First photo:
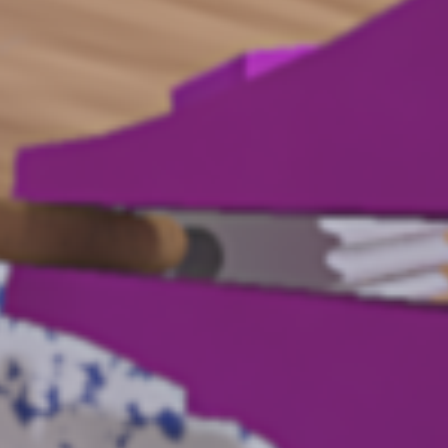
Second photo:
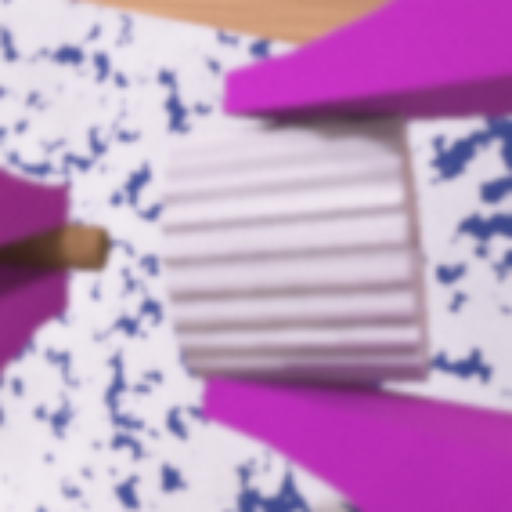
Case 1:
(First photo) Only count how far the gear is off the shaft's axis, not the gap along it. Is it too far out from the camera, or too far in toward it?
Too far out from the camera, 2.3 mm.
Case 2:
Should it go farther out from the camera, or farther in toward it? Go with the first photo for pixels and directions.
Farther in toward the camera, 2.3 mm.
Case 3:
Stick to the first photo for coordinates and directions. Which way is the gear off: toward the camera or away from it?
Away from the camera, 2.3 mm.
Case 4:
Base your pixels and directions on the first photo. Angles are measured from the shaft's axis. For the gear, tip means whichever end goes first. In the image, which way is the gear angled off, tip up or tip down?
Tip down
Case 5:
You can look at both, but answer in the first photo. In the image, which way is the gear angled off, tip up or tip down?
Tip down
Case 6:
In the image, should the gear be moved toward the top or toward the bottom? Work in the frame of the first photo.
Top
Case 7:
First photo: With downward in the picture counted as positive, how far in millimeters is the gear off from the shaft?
+0.7 mm
